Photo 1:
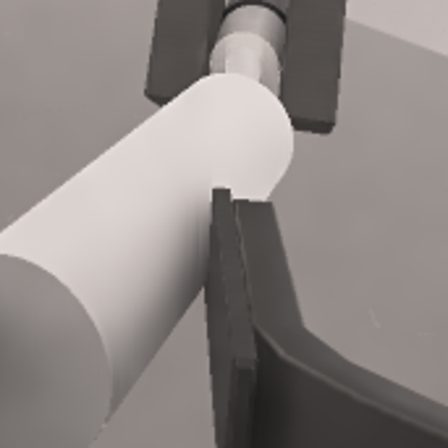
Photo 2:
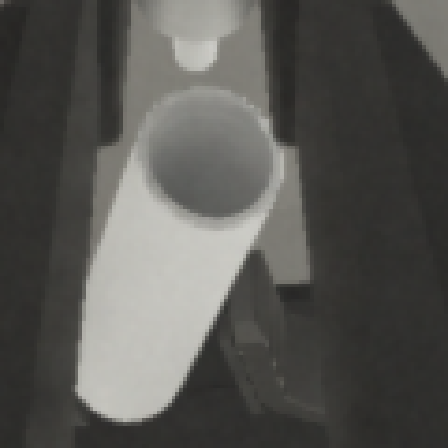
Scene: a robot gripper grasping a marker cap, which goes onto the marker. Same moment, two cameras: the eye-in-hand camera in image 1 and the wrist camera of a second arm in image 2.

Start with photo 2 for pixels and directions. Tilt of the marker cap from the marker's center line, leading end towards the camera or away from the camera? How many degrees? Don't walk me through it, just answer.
away, 1°
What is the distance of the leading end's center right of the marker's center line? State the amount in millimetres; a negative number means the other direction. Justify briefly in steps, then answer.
Leading end at [210, 153], marker at [195, 53]
Gap along the axis ≈ 16.4 mm
Pushed straight on, it lands at [212, 56]
Its miss has a component of 17.5 px right
Scale that way ≈ 12.05 px/mm
Offset = 17.5 / 12.05 = 1.5 mm
Final answer: 1.5
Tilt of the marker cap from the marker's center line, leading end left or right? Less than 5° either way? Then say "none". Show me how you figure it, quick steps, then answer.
Leading end at [210, 153]
30 mm back along its center line: [151, 293]
If it were straight, that would be at [207, 293]
The difference has a component of 55.7 px left
At about 9.54 px/mm, that's 55.7 / 9.54 = 5.8 mm
Its rear end leans asin(5.8 / 30) = 11° that way, so its leading end points right
Final answer: right
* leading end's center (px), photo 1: [233, 132]
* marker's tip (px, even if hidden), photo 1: [236, 87]
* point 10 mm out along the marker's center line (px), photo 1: [227, 113]
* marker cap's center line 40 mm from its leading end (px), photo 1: [59, 312]
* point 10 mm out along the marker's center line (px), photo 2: [194, 115]
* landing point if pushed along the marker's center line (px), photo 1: [247, 86]
